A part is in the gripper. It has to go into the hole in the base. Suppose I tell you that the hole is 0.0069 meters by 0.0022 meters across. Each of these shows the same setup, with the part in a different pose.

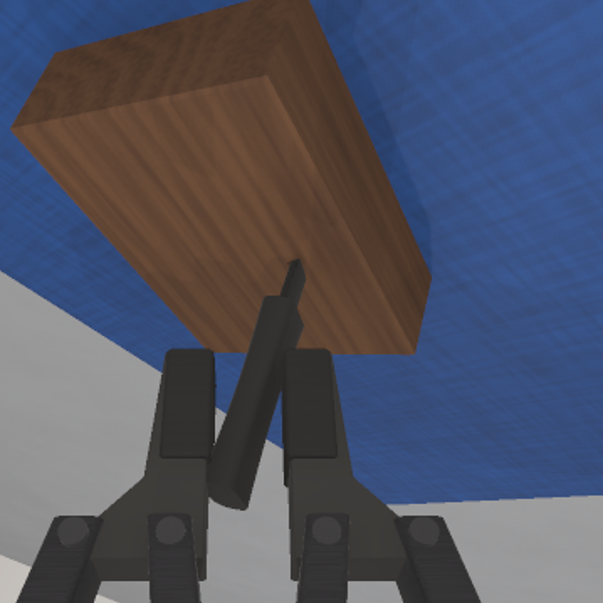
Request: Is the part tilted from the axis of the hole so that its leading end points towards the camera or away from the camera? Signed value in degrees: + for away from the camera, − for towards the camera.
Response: 0
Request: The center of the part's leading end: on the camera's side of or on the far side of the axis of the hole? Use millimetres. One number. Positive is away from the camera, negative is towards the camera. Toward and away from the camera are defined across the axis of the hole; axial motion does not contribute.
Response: -3
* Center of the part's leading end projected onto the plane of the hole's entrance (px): [300, 261]
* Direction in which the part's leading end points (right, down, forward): [0.29, -0.84, 0.45]

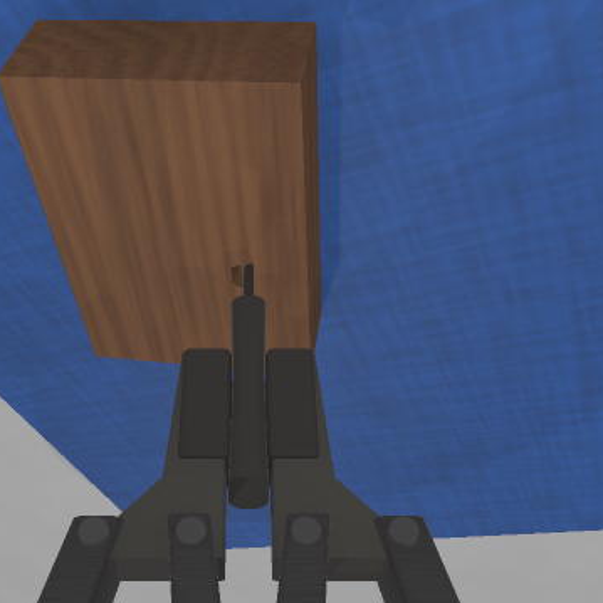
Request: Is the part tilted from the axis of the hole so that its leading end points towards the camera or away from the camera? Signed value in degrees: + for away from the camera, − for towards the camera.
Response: -2
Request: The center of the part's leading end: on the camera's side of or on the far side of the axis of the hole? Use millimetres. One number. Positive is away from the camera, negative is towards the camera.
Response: -9
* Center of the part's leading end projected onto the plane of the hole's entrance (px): [254, 250]
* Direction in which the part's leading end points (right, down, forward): [0.00, -0.81, 0.59]

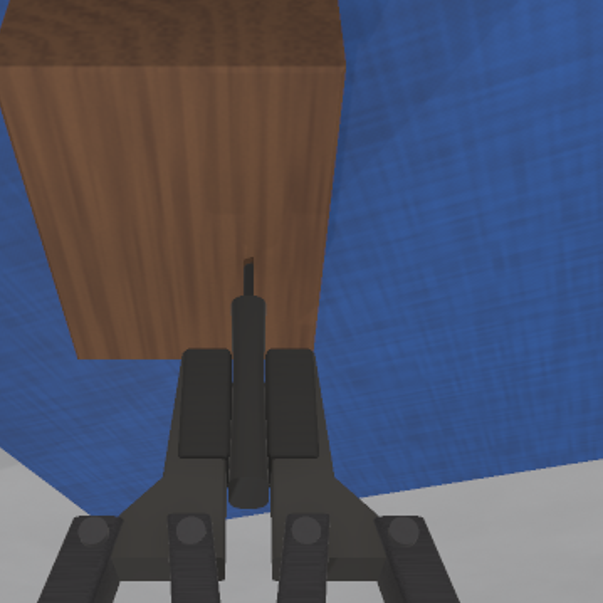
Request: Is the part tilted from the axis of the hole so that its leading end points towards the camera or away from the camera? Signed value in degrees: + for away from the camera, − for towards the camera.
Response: 0
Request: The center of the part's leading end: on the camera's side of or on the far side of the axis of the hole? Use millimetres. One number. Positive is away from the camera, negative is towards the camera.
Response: 0
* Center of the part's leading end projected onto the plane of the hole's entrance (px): [248, 268]
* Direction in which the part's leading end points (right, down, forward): [0.00, -0.81, 0.59]

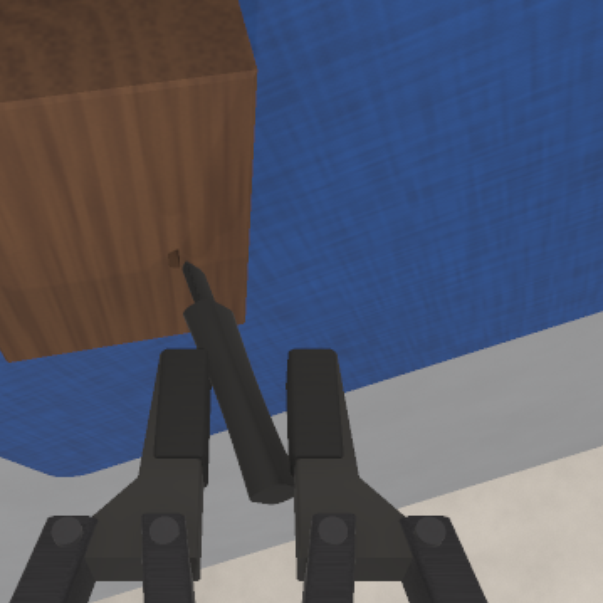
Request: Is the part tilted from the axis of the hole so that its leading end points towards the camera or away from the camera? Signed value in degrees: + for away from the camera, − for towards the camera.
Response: +2
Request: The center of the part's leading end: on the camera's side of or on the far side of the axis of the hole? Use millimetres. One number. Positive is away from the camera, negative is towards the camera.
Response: +1
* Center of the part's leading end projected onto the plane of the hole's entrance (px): [189, 259]
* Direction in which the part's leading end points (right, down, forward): [-0.33, -0.83, 0.44]

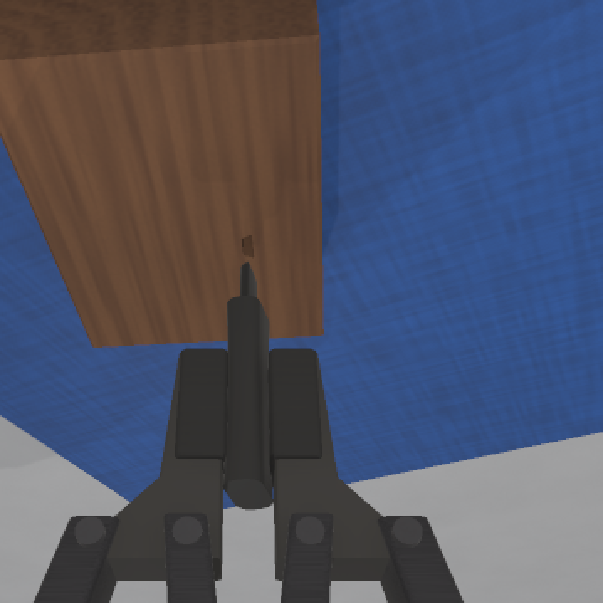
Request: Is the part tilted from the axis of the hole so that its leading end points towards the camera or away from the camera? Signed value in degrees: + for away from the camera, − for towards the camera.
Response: 0
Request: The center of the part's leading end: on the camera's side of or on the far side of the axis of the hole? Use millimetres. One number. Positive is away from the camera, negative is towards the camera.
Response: +2
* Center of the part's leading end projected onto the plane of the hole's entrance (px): [248, 252]
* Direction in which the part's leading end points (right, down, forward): [0.00, -0.82, 0.58]

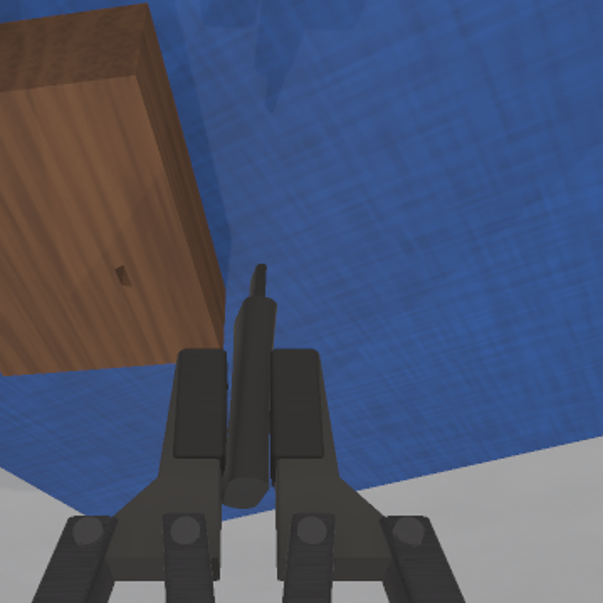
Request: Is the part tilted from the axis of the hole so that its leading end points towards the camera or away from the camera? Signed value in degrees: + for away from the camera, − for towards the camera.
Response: 0
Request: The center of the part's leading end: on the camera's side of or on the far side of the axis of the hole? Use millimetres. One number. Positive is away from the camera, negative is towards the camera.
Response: -8
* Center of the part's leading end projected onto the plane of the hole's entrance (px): [258, 264]
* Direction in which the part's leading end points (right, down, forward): [0.05, -0.81, 0.59]
